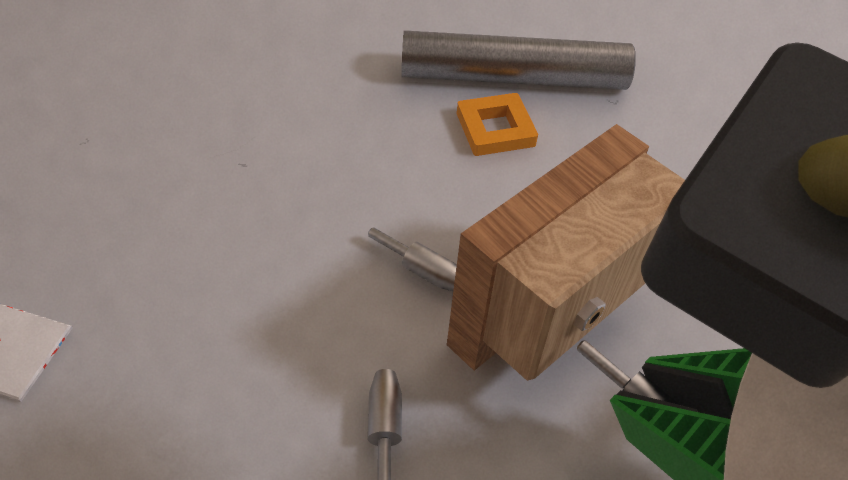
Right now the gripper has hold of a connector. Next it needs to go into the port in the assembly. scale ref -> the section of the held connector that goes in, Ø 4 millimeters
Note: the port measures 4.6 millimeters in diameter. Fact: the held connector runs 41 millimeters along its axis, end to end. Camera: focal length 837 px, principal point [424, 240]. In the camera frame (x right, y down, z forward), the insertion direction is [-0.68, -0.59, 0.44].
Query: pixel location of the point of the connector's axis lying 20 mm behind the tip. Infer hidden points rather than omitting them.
[633, 389]
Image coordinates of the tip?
[579, 344]
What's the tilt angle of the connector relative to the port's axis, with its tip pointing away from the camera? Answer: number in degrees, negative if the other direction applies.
-7
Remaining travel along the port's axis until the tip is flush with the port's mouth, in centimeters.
0.16 cm
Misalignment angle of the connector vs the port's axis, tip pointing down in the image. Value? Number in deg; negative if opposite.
0
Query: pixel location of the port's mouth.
[594, 318]
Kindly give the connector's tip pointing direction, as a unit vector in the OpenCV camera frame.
[-0.71, -0.62, 0.33]
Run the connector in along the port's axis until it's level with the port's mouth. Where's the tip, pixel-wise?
[575, 340]
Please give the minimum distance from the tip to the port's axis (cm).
0.87 cm
